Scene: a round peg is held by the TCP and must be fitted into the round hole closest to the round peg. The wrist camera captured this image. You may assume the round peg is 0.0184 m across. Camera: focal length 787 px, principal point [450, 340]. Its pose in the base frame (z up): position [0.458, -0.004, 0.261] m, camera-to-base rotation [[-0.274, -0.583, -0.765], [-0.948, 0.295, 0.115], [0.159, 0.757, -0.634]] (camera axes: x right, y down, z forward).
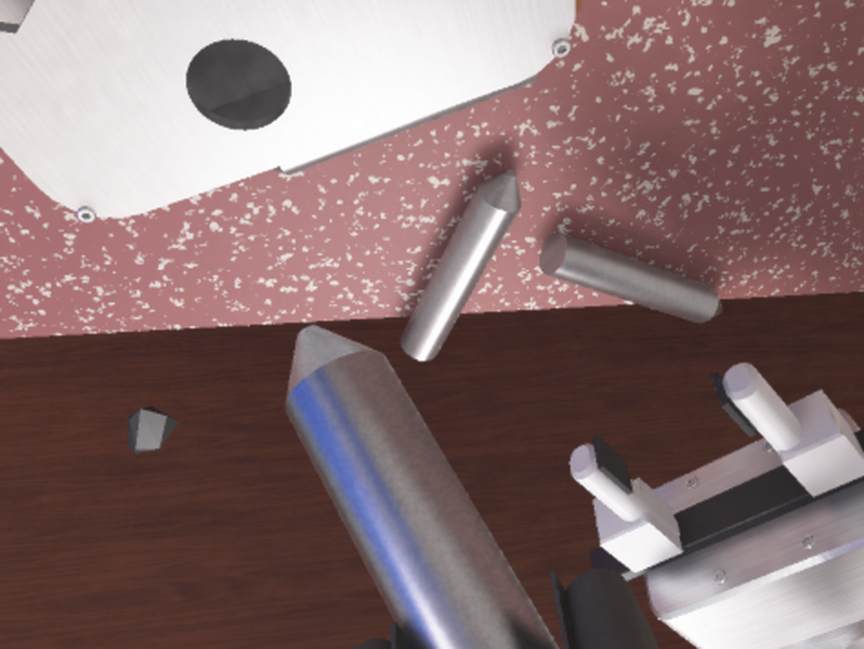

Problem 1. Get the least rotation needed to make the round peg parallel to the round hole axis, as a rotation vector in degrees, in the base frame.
[-17, 18, 0]
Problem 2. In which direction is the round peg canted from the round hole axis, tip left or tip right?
Left
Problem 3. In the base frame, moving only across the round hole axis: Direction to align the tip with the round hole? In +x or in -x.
+x
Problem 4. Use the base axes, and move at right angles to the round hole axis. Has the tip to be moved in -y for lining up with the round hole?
No
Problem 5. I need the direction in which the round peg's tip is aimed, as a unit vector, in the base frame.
[0.31, 0.29, -0.91]
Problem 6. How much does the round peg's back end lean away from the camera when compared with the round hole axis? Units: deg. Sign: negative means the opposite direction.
+10
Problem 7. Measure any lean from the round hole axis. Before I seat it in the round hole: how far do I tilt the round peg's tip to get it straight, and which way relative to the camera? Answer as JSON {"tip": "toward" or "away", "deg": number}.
{"tip": "away", "deg": 10}
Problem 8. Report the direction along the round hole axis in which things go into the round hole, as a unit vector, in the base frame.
[0.00, 0.00, -1.00]
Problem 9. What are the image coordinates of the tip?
[307, 332]
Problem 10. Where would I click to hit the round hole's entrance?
[239, 87]
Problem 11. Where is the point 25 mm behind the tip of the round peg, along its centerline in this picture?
[376, 456]
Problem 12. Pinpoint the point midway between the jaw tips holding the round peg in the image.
[500, 638]
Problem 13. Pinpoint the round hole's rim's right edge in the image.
[292, 89]
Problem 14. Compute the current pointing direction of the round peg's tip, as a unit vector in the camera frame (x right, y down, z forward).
[-0.50, -0.78, 0.37]
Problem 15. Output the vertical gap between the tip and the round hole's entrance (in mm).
75.9
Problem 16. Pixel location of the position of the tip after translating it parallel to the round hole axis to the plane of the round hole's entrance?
[293, 84]
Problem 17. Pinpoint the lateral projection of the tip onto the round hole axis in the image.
[235, 338]
